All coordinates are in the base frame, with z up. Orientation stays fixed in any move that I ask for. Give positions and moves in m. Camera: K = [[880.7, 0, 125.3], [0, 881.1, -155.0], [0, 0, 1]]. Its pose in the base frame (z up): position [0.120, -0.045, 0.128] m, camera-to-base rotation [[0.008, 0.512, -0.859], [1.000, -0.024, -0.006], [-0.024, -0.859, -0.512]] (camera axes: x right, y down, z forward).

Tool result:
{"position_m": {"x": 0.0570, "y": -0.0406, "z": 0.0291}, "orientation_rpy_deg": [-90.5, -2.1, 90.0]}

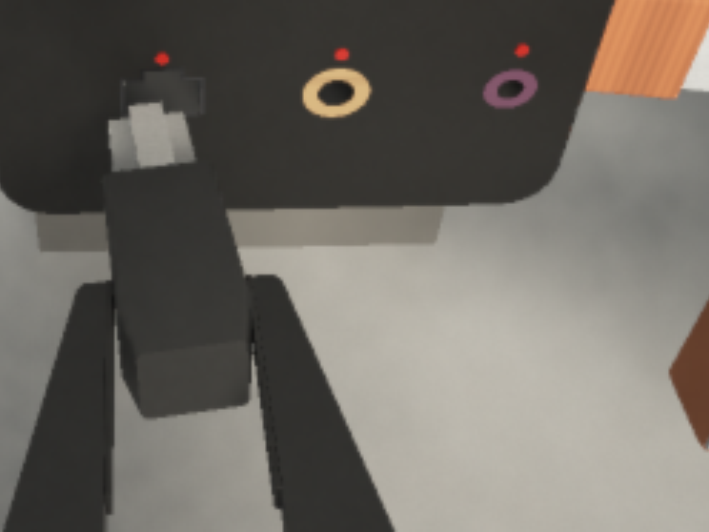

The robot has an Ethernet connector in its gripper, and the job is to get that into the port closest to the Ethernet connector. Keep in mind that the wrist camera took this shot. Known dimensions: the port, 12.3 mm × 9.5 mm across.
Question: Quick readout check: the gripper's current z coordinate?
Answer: 0.0291
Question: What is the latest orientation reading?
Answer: [-90.5, -2.1, 90.0]
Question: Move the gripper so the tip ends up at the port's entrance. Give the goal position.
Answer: {"x": 0.0508, "y": -0.0380, "z": 0.0304}
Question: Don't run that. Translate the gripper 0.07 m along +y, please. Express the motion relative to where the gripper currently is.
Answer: {"x": 0.0000, "y": 0.0700, "z": 0.0000}
